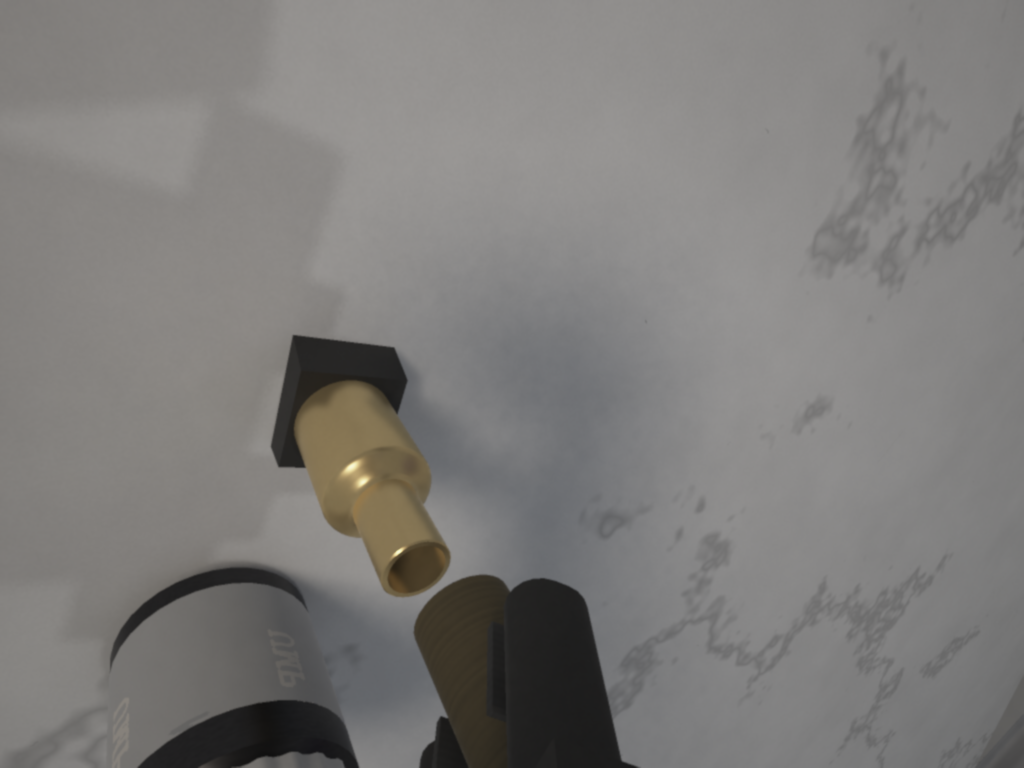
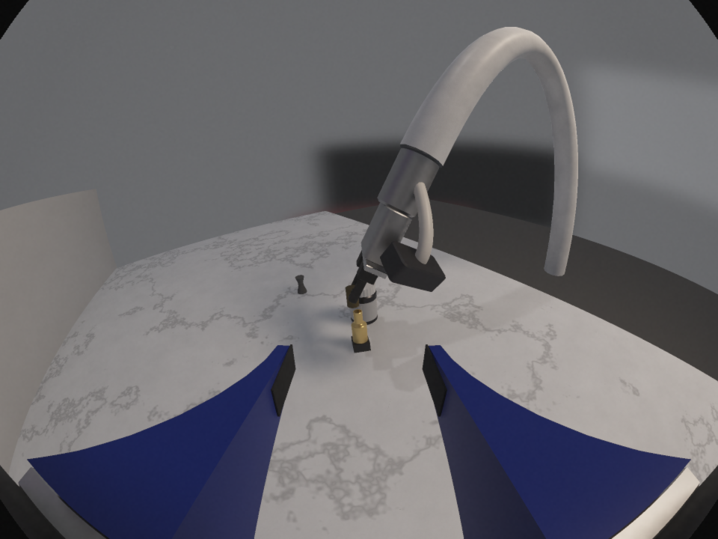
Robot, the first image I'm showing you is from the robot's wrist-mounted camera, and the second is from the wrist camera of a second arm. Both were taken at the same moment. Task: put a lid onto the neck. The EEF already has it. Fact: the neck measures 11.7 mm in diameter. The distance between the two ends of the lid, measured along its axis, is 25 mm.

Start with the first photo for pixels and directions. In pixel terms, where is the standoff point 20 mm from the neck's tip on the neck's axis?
(469, 675)
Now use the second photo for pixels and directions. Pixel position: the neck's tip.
(357, 311)
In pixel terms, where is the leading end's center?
(353, 305)
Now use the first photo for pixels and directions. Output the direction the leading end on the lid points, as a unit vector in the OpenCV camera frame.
[-0.44, -0.47, 0.76]
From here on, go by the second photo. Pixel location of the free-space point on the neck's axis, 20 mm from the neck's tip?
(356, 297)
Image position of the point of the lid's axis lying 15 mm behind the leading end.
(352, 294)
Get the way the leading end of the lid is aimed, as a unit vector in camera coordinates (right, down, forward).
[0.08, 0.94, 0.33]
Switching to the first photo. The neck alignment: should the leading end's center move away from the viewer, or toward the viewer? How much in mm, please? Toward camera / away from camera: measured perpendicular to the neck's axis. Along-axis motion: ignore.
3.8 mm toward
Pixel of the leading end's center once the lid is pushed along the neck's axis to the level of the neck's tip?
(441, 573)
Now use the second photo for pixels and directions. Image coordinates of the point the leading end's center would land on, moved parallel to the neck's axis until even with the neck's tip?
(353, 311)
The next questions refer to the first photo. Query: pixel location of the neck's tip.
(417, 569)
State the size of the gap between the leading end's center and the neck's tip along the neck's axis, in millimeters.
8.4
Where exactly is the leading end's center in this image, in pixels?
(461, 612)
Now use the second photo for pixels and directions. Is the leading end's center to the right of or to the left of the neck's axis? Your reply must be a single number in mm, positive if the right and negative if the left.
-4.8
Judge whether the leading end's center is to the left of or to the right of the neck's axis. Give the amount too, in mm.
4.8 mm left
